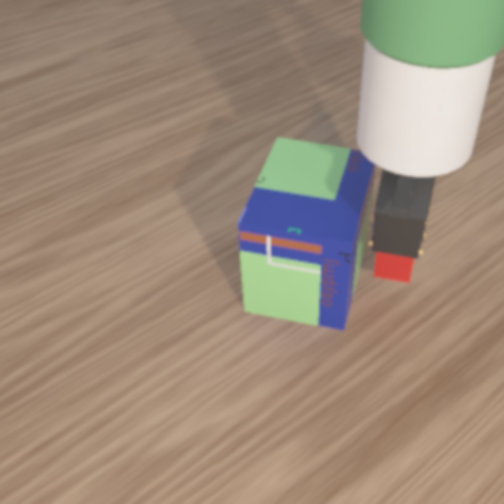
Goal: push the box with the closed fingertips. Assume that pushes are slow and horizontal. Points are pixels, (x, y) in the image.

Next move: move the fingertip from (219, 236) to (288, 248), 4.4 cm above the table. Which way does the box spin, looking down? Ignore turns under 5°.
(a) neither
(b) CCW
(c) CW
b
